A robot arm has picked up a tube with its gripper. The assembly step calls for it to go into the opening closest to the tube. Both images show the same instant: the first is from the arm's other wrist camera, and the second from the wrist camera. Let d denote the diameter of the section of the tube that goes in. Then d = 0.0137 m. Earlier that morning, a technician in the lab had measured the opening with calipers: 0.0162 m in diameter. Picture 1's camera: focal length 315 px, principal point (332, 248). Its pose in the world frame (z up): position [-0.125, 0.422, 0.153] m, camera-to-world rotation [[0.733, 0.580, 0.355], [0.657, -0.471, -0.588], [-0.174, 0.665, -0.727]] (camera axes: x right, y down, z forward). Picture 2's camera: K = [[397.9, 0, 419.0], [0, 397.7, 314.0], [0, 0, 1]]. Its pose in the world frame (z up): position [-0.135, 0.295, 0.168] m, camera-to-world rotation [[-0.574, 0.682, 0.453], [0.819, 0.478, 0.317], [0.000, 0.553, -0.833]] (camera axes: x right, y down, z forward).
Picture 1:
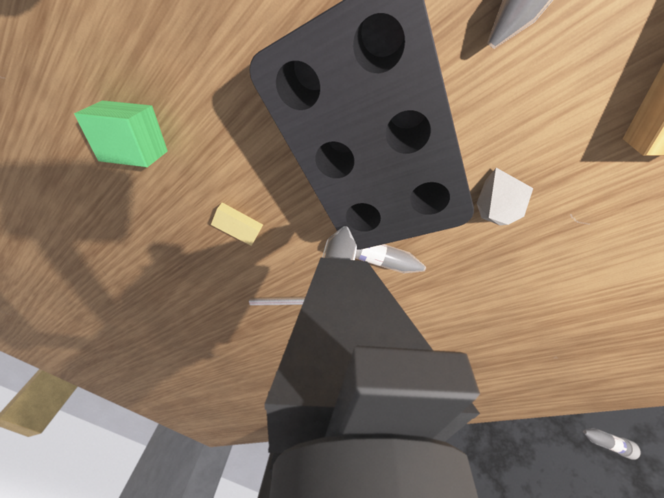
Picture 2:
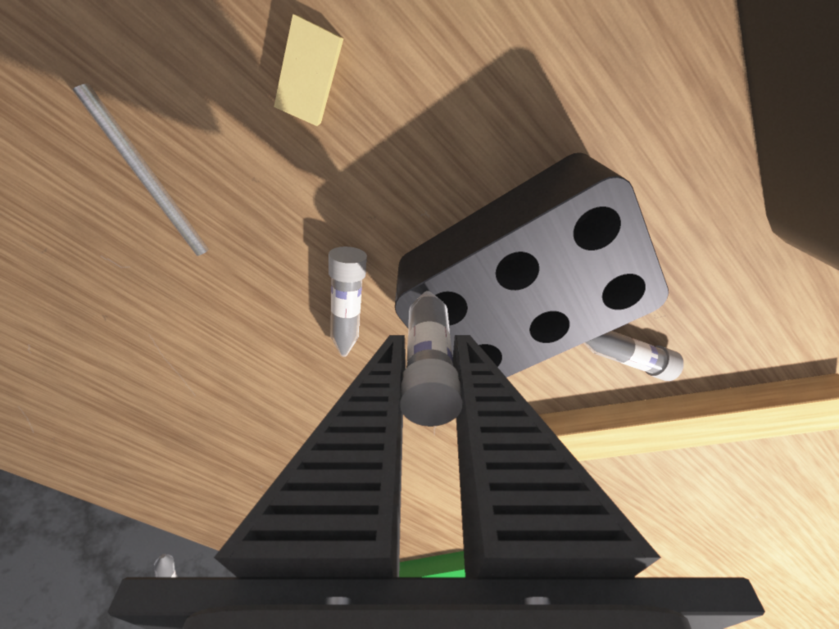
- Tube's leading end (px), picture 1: (345, 229)
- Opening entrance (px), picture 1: (363, 217)
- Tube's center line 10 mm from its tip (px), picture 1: (342, 242)
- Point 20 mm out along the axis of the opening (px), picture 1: (358, 246)
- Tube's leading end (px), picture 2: (427, 295)
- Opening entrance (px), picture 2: (447, 309)
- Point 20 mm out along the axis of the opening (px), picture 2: (450, 339)
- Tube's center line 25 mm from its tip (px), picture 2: (428, 333)
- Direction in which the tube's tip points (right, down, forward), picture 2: [0.00, -0.55, 0.83]
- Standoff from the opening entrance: 1.0 mm
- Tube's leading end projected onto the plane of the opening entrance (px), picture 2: (427, 293)
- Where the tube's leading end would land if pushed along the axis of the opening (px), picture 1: (345, 227)

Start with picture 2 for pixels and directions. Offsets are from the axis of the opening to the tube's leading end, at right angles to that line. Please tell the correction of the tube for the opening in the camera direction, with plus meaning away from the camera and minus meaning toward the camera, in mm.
+7.7 mm

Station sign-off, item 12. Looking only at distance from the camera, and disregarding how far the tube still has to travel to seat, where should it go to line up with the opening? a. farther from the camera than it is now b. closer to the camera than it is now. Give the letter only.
a

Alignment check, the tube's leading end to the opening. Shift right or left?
Right
